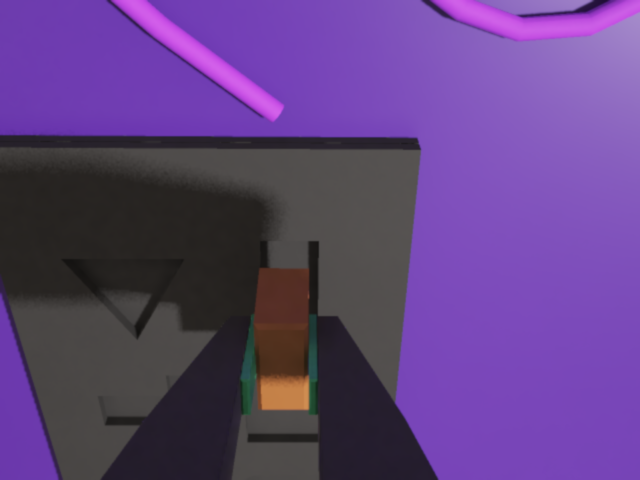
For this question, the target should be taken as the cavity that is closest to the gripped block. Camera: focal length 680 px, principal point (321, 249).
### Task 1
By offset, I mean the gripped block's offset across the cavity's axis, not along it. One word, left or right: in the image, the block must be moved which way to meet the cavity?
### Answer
right
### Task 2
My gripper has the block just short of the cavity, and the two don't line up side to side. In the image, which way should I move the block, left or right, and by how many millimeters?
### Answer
Right, 0.9 mm
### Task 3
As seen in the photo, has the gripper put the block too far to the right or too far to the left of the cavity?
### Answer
It has put it too far to the left.
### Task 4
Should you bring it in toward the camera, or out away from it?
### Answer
Out away from it
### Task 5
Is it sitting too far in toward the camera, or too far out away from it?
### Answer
Too far in toward the camera
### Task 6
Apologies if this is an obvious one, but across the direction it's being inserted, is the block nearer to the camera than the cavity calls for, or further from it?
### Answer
nearer
